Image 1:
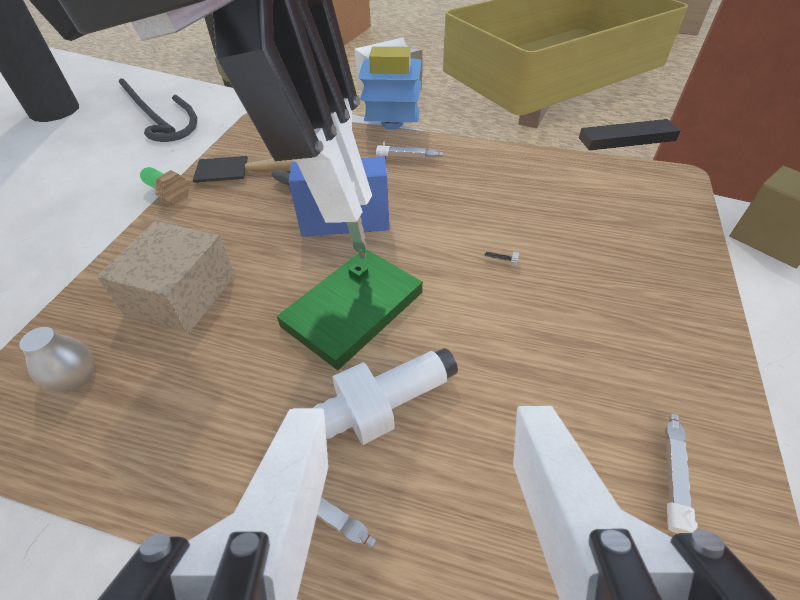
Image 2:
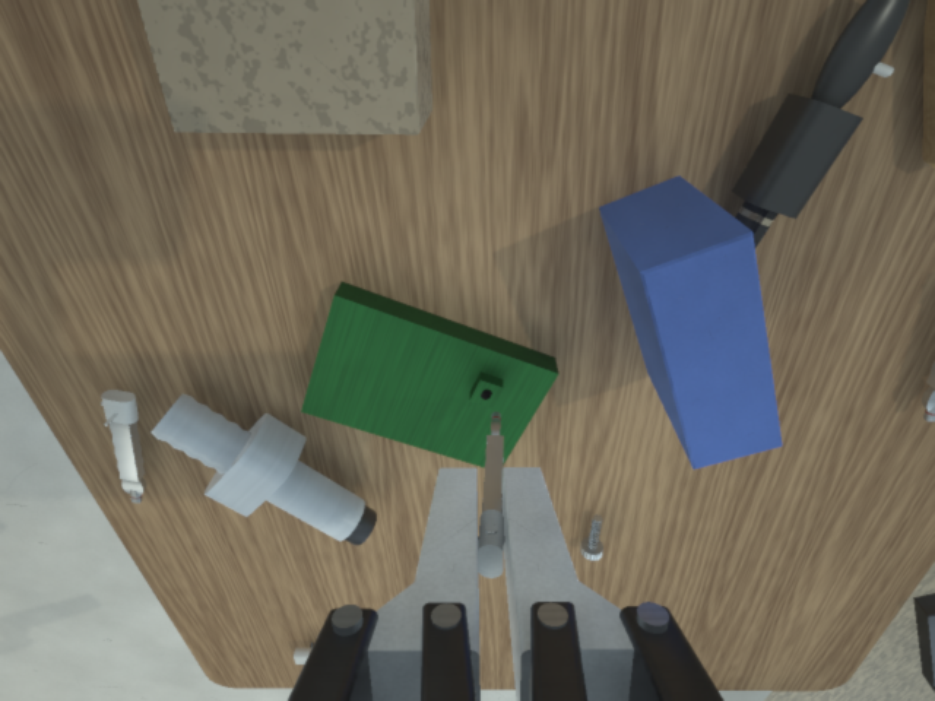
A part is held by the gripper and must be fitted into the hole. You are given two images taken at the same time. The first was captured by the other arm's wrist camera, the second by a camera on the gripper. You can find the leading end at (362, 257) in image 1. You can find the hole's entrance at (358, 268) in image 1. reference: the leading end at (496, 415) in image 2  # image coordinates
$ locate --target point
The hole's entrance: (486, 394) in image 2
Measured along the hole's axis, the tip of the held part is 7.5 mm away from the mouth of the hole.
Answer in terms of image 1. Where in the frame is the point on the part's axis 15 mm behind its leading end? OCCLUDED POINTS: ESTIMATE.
(358, 238)
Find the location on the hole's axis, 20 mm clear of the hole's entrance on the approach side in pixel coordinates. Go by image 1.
(355, 244)
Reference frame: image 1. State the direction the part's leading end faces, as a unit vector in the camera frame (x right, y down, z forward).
[0.12, 0.64, 0.76]
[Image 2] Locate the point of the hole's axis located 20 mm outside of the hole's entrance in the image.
(486, 436)
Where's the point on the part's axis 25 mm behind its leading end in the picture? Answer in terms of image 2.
(494, 469)
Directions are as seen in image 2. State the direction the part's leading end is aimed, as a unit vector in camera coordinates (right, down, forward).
[0.07, -0.46, 0.88]
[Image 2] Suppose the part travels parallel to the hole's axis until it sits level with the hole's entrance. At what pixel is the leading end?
(495, 401)
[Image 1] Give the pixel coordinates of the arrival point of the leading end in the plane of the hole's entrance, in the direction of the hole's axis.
(363, 266)
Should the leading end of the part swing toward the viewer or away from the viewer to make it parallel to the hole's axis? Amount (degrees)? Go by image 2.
5.0 deg toward
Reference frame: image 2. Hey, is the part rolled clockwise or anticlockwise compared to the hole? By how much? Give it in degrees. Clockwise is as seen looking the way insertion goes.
Can't tell exactly from this view: somewhere between 1.0 deg anticlockwise and 36.0 deg anticlockwise. A closer look or another angle would help.
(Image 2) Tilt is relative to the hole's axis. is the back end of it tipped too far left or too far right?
left
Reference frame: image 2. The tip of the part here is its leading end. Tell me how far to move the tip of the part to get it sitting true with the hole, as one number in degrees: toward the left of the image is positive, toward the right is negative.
2.6°
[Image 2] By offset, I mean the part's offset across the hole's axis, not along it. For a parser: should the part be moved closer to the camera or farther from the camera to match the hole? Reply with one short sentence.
It should be moved closer to the camera.
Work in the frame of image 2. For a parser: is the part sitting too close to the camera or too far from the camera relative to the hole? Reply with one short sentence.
It is too far from the camera.
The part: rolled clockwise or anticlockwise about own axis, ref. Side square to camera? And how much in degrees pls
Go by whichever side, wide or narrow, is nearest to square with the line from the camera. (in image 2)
Unclear from this view: somewhere between 25.0 deg clockwise and 10.0 deg anticlockwise. I'd look again from closer, or from another side.
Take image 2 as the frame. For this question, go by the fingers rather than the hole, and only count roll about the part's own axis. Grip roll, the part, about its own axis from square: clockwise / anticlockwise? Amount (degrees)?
Hard to tell from this view: probably between 13.0 deg clockwise and 21.0 deg anticlockwise. I'd look again from closer, or from another side.
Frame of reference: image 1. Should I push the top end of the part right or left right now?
Right
